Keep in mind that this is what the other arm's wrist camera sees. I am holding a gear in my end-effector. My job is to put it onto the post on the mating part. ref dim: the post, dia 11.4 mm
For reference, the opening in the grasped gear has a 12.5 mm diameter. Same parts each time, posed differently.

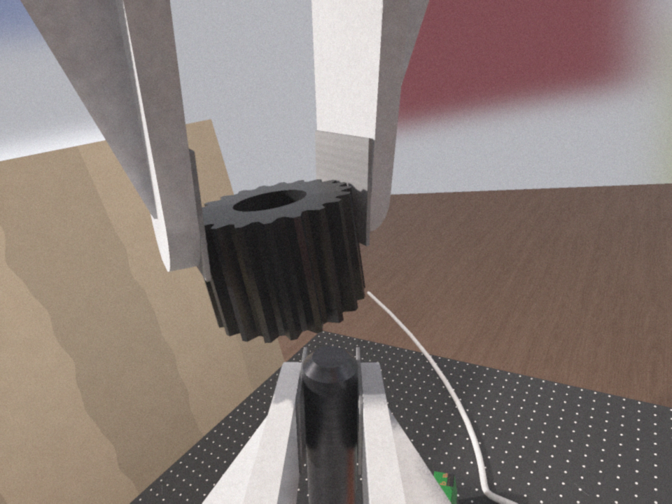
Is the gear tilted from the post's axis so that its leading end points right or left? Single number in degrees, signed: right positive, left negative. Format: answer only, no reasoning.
8
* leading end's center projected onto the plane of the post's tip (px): [295, 364]
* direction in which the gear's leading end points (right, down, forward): [0.15, 0.92, 0.37]

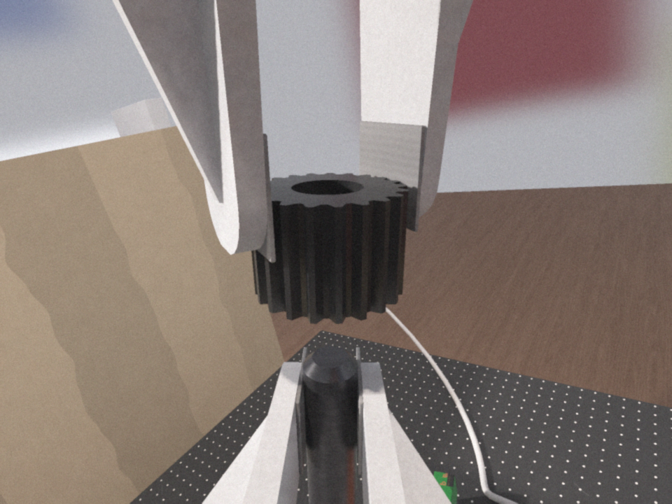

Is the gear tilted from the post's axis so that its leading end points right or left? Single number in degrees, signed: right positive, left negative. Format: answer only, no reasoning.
0
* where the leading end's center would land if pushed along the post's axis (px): [330, 356]
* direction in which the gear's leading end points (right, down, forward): [0.01, 0.93, 0.36]

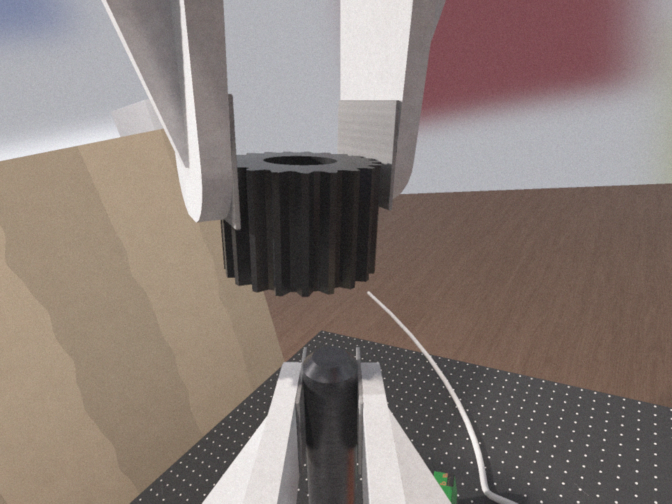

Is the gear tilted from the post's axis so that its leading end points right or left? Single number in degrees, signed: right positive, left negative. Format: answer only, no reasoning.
-2
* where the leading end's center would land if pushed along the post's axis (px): [305, 356]
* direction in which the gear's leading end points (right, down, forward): [-0.02, 0.94, 0.34]

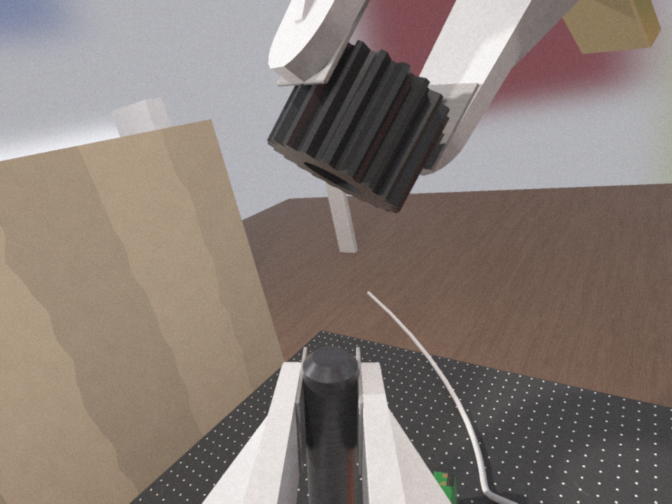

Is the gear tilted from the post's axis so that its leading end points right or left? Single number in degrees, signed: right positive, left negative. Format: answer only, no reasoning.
-29
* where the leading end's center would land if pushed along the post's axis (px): [335, 339]
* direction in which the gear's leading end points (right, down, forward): [-0.47, 0.88, 0.04]

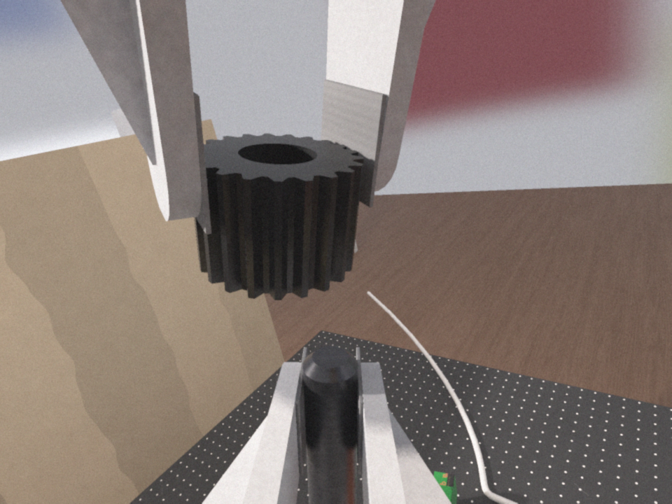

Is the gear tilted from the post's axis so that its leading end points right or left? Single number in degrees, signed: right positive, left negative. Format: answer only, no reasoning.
-4
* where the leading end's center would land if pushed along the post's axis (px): [284, 358]
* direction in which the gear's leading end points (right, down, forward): [-0.07, 0.88, 0.48]

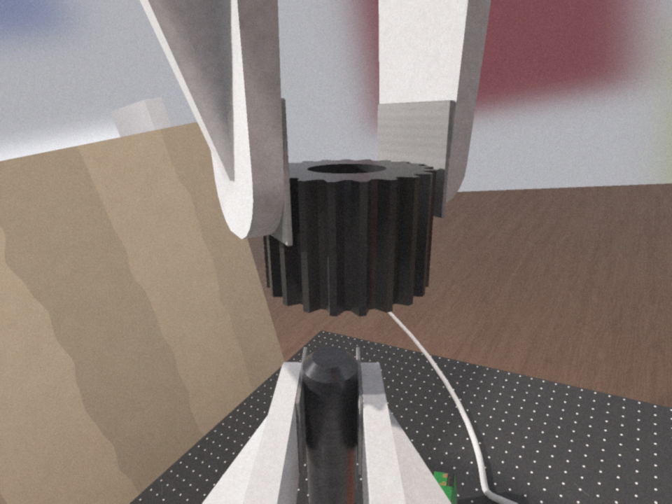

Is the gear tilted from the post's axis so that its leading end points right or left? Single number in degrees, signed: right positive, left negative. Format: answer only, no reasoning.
0
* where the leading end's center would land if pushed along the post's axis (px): [346, 373]
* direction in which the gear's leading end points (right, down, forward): [0.01, 0.95, 0.32]

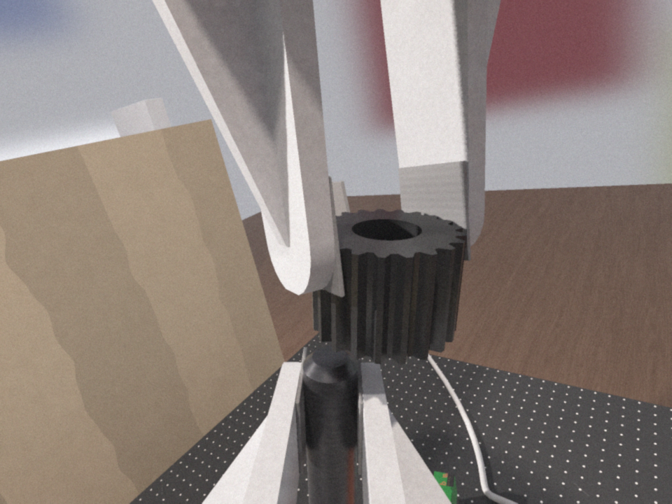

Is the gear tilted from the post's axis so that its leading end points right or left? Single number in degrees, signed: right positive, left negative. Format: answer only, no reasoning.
0
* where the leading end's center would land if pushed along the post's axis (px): [381, 356]
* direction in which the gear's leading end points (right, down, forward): [0.01, 0.93, 0.36]

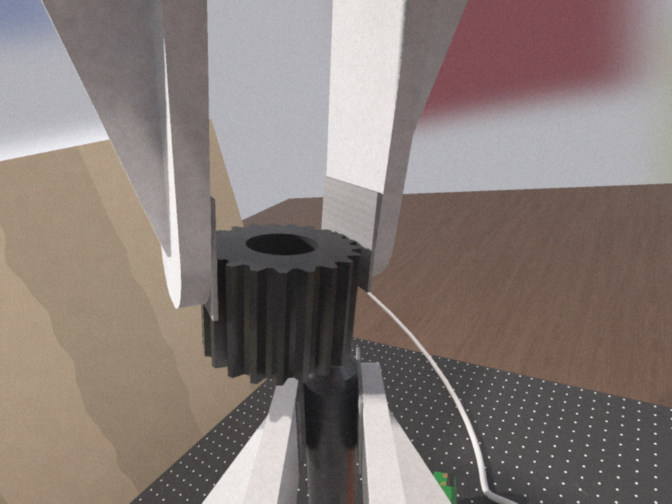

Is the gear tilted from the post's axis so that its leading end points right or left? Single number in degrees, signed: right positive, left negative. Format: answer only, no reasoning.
-5
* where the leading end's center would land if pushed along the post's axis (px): [281, 369]
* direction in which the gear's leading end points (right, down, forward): [-0.07, 0.95, 0.31]
